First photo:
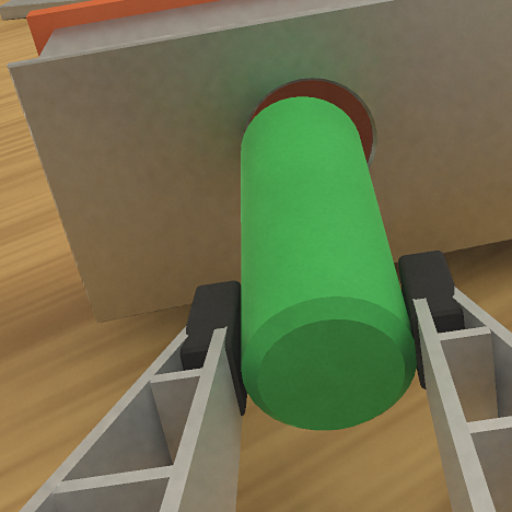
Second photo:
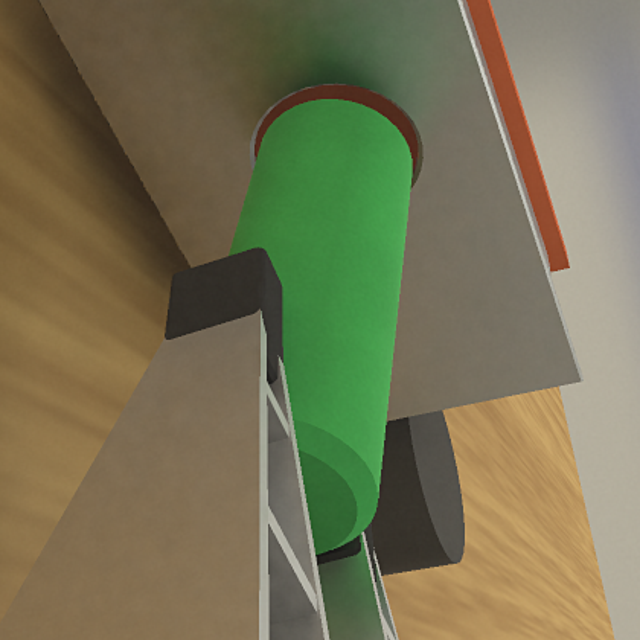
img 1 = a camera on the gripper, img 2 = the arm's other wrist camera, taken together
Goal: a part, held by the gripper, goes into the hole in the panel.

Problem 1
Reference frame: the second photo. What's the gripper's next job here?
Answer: Swing the part's tail end 5 degrees right and 2 degrees farther from the camera, pivoting on its tip. Shift the part 2 mm farther from the camera. Then guide it straight in.
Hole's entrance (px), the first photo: (310, 143)
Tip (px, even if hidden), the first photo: (300, 148)
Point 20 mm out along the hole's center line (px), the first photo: (324, 185)
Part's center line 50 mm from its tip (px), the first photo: (321, 304)
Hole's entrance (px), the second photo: (335, 156)
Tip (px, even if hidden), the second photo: (336, 157)
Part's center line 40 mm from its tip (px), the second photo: (300, 338)
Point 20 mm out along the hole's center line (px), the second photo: (332, 240)
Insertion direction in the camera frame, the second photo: [0.06, -0.63, 0.77]
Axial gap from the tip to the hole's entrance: 4 mm
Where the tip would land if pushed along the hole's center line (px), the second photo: (336, 144)
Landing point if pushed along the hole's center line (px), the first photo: (298, 141)
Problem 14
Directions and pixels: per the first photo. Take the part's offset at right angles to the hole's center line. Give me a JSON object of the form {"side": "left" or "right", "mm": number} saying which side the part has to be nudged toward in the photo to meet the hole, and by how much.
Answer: {"side": "right", "mm": 2}
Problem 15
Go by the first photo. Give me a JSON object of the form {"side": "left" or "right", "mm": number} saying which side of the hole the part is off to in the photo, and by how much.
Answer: {"side": "left", "mm": 2}
